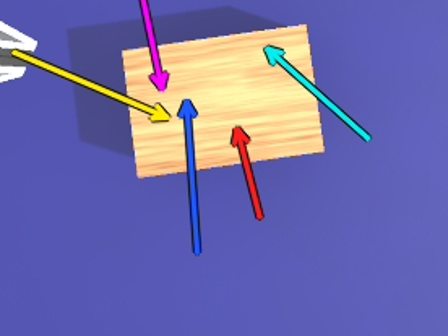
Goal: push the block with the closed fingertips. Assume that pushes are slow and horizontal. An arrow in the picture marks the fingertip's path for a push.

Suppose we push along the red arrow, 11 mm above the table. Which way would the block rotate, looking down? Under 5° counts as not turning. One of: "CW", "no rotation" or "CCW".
no rotation
